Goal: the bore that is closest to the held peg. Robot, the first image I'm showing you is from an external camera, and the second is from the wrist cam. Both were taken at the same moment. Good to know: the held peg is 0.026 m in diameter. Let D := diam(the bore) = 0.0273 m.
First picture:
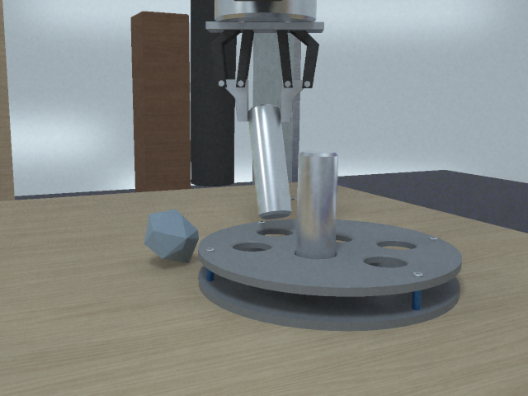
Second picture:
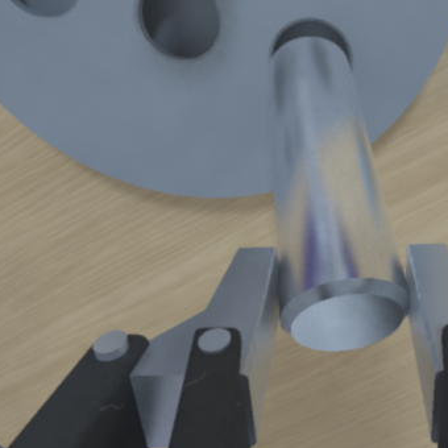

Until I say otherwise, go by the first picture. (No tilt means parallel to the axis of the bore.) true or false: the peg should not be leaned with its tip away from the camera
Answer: false
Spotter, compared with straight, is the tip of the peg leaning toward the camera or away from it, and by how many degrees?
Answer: Toward the camera, 21.7°
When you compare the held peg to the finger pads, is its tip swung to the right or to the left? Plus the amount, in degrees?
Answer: 7.4° right
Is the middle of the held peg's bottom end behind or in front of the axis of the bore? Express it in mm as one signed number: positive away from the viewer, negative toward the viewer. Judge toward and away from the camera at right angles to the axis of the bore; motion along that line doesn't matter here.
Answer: 0
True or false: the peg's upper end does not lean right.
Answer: true
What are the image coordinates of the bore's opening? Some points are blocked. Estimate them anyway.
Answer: [275, 231]
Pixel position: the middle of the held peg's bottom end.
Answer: [275, 216]
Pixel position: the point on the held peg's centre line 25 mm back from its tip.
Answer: [271, 185]
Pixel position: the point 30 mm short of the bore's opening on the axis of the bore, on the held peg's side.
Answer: [275, 193]
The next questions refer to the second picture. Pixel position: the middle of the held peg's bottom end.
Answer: [308, 69]
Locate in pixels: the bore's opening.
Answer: [310, 62]
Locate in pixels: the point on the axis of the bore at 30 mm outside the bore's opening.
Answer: [304, 83]
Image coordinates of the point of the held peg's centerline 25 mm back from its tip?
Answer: [316, 118]
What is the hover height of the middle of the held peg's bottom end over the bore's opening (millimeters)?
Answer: 12
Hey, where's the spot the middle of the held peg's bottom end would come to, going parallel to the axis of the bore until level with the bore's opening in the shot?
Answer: [310, 62]
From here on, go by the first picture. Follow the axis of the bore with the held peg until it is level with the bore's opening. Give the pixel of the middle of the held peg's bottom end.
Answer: [275, 231]
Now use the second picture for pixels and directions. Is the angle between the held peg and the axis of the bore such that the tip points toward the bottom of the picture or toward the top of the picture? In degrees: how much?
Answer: 21.2° up
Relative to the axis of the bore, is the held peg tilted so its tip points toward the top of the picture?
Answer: Yes
